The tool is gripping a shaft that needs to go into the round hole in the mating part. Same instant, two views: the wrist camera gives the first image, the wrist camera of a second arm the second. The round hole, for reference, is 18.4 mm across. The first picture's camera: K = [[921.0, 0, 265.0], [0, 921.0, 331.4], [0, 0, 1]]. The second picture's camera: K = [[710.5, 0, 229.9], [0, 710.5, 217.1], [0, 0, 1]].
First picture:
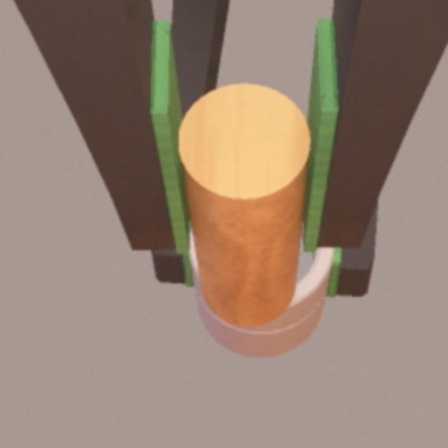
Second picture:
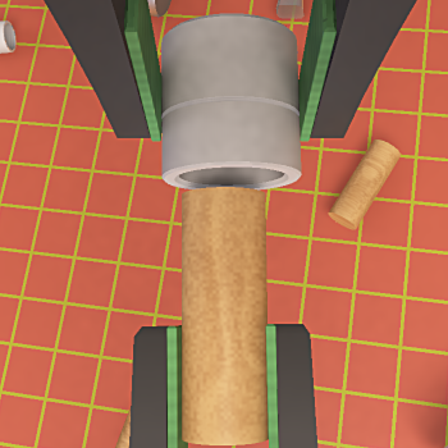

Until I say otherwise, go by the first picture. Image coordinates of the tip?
x=248, y=282
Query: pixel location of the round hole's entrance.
x=261, y=242
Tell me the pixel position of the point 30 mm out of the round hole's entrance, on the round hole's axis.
x=263, y=148
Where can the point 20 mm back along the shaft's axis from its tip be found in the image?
x=246, y=227
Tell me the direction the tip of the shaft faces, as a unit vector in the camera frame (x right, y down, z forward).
[-0.01, 0.33, 0.94]
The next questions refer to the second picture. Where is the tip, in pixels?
x=223, y=194
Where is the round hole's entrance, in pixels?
x=231, y=179
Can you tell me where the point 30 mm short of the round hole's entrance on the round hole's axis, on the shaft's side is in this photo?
x=234, y=355
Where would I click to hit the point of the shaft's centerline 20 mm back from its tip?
x=224, y=304
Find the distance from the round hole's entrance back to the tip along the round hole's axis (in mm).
1.3
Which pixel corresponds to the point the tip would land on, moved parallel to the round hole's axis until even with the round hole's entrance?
x=223, y=187
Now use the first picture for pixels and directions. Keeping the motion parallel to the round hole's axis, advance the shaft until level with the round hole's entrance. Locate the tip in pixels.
x=248, y=285
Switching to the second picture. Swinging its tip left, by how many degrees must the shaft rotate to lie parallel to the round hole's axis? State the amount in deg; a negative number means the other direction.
0
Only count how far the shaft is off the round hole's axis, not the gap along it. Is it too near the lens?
No
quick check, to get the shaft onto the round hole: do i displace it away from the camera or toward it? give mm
toward the camera, 7.7 mm
